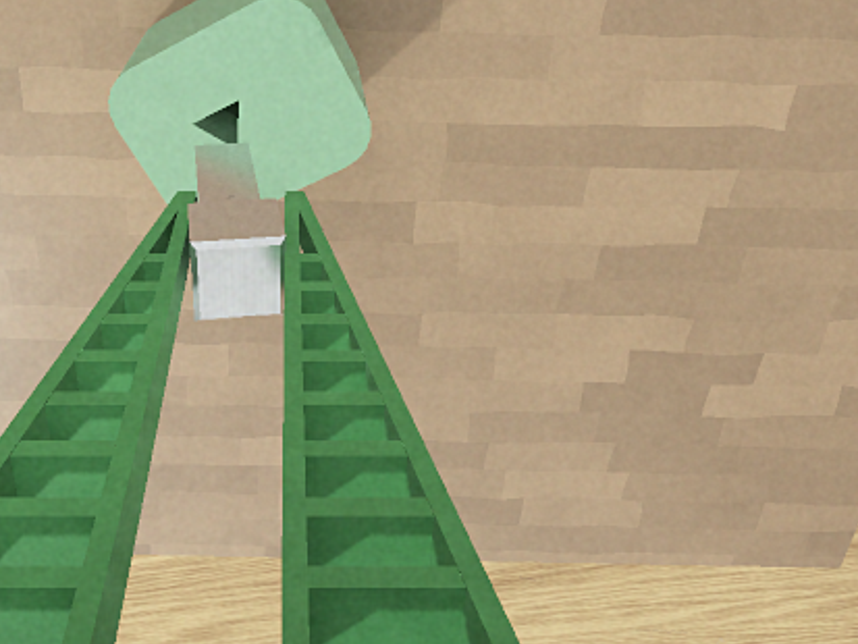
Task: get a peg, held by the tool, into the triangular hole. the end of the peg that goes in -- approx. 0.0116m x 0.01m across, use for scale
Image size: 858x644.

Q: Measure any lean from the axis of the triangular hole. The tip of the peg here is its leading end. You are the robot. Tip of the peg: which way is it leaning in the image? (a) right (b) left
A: b
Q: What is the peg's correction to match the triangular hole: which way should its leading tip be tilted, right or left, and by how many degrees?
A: Right, 8 degrees
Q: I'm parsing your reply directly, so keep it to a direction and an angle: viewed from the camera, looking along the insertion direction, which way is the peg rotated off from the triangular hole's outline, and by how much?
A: clockwise 28°
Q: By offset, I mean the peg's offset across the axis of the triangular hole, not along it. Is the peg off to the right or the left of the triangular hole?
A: It's off to the right.
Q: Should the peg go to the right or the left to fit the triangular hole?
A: It should go to the left.
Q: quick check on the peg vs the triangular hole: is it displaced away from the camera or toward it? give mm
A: toward the camera, 2.8 mm
